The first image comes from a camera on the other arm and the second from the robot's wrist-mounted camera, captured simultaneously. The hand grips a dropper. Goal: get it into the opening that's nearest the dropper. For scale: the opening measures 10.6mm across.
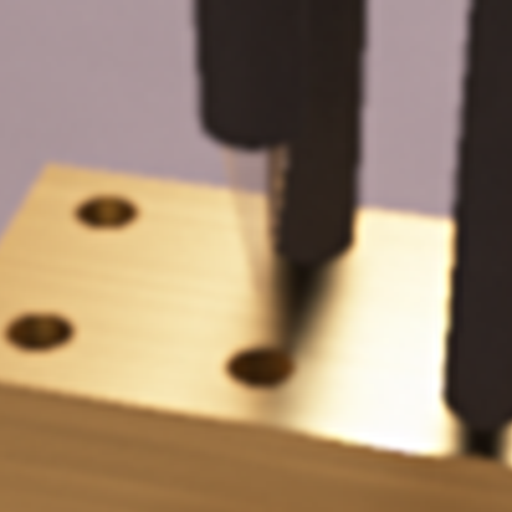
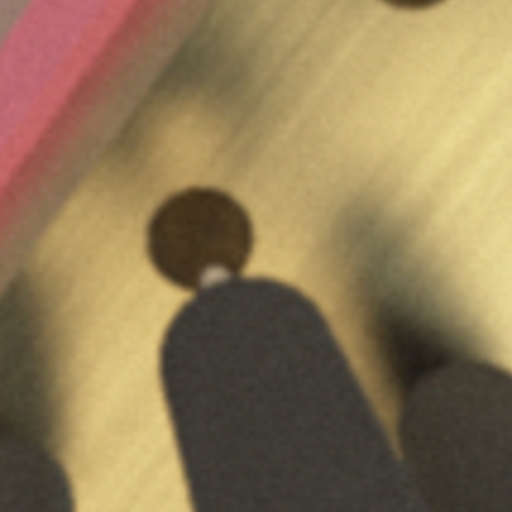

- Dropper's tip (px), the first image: [259, 292]
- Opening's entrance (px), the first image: [259, 367]
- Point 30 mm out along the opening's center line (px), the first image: [260, 182]
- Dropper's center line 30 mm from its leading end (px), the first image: [252, 94]
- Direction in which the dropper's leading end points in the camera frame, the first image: [0.00, 0.71, 0.70]
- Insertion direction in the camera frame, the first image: [-0.03, 0.71, 0.71]
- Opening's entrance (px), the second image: [200, 240]
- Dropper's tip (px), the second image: [214, 277]
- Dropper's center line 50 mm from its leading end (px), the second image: [285, 462]
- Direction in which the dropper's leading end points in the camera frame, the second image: [-0.03, -0.36, 0.93]
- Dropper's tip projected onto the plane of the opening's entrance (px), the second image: [205, 240]
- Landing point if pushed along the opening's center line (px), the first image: [258, 365]
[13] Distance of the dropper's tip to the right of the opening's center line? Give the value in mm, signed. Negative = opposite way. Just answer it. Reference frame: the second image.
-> 0
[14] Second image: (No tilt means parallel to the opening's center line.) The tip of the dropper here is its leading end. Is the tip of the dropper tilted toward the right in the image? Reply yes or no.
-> no
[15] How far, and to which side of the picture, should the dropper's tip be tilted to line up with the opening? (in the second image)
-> 2° to the right
